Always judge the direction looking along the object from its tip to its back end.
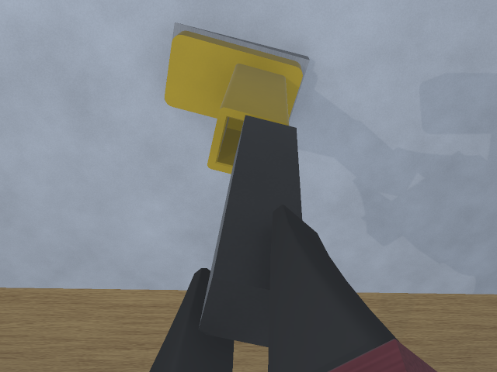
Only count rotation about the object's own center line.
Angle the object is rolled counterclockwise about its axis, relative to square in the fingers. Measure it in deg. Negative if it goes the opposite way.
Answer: -30.5
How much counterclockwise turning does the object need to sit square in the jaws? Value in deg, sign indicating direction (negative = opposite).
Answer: +30.5
